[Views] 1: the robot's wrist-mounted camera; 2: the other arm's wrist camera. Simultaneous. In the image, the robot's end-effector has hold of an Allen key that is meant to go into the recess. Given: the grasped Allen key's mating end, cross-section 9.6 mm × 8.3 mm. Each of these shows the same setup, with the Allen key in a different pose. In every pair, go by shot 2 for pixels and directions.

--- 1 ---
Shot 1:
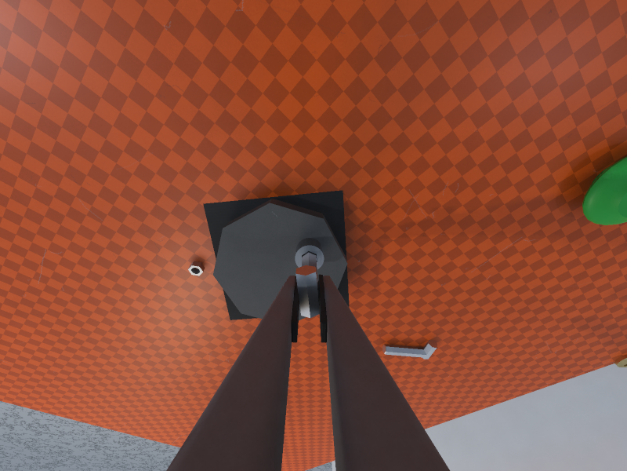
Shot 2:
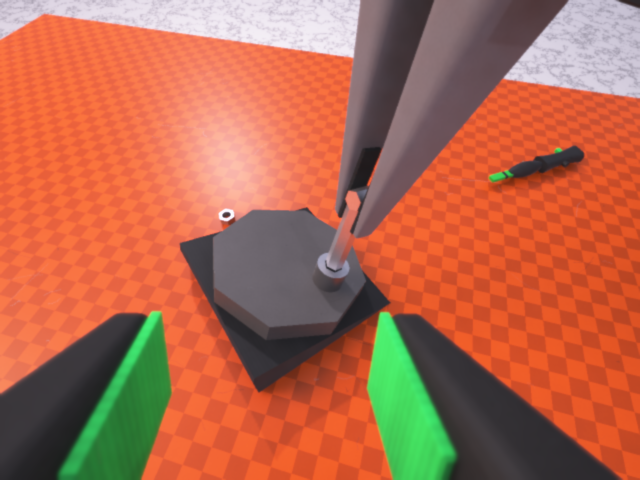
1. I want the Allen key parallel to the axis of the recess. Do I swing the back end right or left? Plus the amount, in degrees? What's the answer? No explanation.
0°

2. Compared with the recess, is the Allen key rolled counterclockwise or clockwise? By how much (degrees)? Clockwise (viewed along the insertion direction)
0°

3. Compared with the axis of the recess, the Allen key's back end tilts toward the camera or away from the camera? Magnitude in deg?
0°

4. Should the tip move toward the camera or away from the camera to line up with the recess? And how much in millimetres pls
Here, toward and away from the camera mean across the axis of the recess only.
0.0 mm

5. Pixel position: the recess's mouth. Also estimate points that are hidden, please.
(333, 265)

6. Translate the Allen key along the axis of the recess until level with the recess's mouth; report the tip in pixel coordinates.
(333, 265)

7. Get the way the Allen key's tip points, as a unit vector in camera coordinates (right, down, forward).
[-0.23, 0.69, 0.69]

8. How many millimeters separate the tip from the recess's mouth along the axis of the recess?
0.8 mm

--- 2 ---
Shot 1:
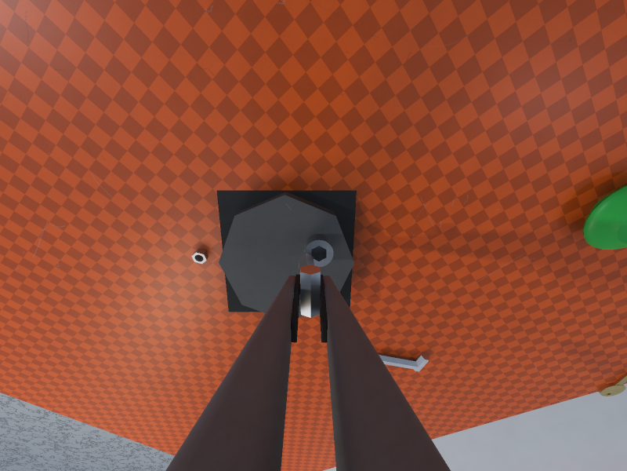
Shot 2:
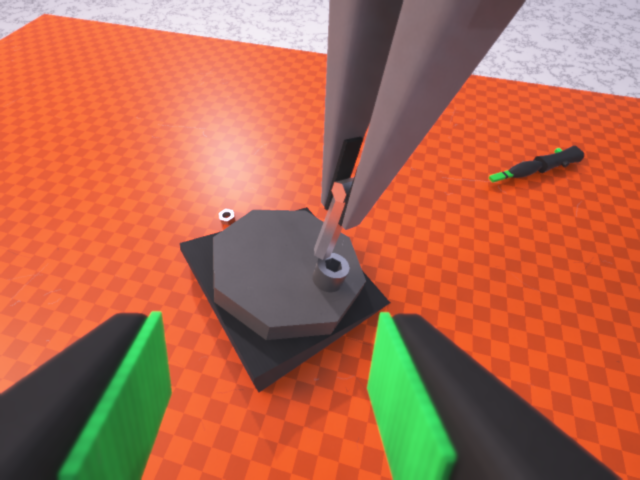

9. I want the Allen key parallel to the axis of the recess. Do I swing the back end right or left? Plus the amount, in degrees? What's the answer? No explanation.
Left, 2°

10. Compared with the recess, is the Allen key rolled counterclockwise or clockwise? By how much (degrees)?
0°

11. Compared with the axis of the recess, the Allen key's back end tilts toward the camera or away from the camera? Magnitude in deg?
Toward, 3°

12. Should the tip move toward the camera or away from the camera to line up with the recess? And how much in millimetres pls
Toward, 2.4 mm

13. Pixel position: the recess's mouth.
(333, 265)

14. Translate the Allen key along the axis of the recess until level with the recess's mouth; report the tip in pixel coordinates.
(320, 256)

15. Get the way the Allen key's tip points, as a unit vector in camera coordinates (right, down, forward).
[-0.24, 0.64, 0.73]

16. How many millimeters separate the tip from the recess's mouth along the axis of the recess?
2.5 mm

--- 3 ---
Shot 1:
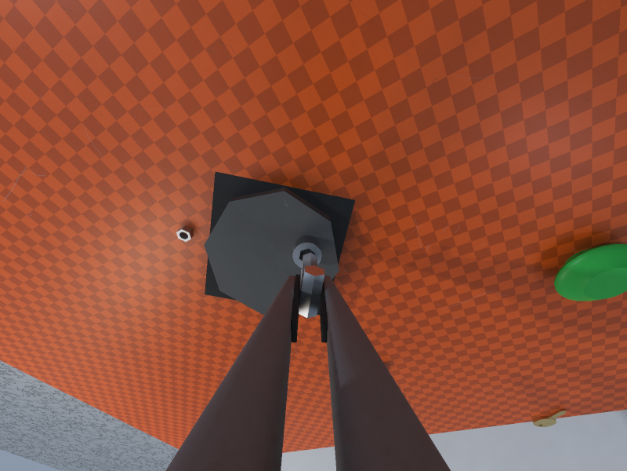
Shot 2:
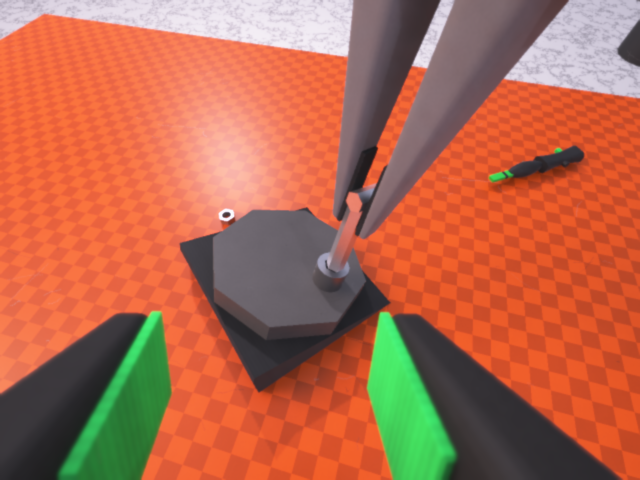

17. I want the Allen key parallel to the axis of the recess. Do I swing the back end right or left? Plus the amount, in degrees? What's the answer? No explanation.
0°

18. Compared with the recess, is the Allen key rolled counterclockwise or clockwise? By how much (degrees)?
Counterclockwise, 3°

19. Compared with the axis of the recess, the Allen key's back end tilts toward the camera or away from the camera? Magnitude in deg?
0°

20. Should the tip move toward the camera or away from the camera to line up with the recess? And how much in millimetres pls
Away, 1.8 mm

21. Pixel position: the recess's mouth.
(333, 265)

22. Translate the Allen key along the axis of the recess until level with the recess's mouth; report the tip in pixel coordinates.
(333, 267)

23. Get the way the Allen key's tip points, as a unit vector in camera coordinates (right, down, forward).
[-0.23, 0.69, 0.69]

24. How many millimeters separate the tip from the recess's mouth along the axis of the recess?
1.8 mm

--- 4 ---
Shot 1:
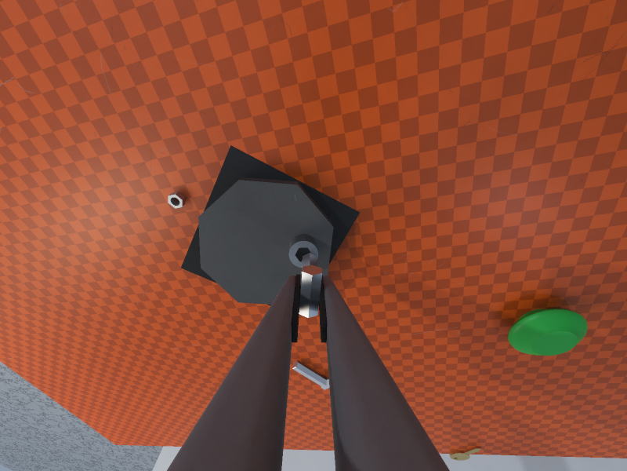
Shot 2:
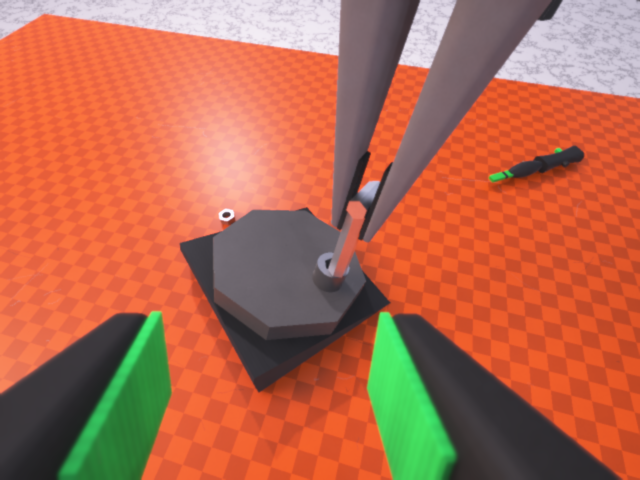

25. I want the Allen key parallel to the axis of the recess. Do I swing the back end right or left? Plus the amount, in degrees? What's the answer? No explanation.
Right, 2°

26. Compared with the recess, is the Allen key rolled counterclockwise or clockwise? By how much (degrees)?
Counterclockwise, 23°

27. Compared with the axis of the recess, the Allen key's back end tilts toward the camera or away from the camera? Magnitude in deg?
0°

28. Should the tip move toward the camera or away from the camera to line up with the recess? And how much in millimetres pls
Away, 3.6 mm

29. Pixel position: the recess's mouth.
(333, 265)

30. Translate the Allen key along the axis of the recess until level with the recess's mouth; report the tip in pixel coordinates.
(336, 271)

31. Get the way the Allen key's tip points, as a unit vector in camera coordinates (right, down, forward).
[-0.20, 0.70, 0.69]

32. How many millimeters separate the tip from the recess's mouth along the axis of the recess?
0.3 mm

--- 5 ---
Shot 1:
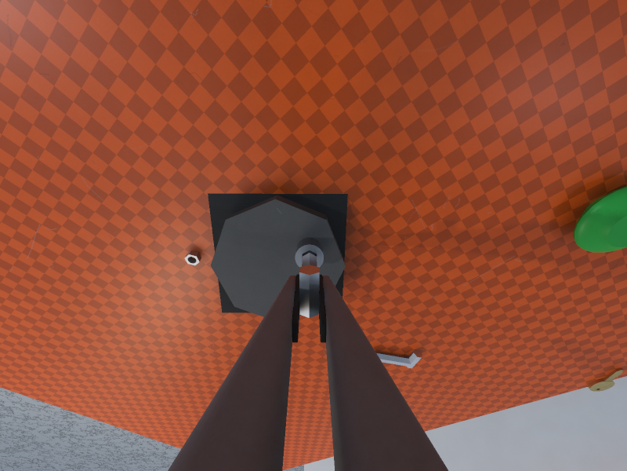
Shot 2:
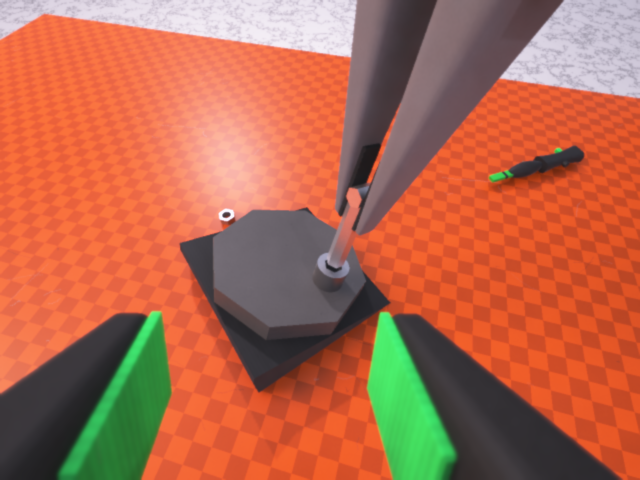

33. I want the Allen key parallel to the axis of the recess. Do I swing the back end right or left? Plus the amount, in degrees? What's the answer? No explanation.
0°

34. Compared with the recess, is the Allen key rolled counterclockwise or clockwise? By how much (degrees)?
0°

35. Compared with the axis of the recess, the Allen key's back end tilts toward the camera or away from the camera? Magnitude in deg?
0°

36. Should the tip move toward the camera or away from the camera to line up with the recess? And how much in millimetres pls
0.0 mm

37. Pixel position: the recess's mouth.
(333, 265)

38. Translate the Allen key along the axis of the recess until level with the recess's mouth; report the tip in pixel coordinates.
(333, 265)

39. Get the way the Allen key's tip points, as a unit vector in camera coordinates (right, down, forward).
[-0.23, 0.68, 0.69]

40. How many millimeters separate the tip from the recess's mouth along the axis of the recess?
2.5 mm

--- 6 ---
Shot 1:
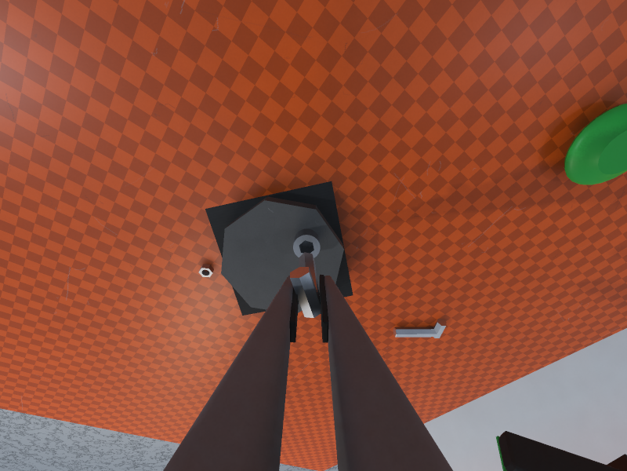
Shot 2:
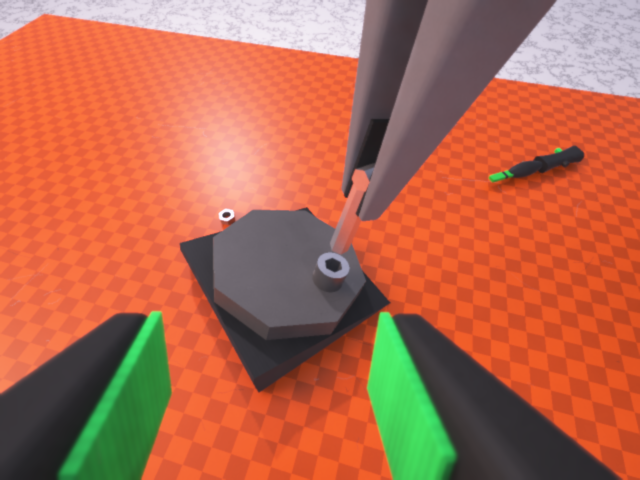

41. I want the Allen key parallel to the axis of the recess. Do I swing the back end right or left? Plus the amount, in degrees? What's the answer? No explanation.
Left, 1°

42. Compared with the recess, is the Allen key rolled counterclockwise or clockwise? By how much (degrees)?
Counterclockwise, 5°

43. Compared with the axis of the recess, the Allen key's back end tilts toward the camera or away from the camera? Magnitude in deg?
Toward, 3°

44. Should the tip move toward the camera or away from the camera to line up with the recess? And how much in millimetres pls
Away, 1.2 mm

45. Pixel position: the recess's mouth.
(333, 265)

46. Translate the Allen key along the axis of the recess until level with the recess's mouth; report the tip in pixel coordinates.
(331, 265)

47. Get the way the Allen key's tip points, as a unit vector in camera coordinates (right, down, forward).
[-0.23, 0.65, 0.72]

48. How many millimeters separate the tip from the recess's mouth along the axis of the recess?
14.1 mm
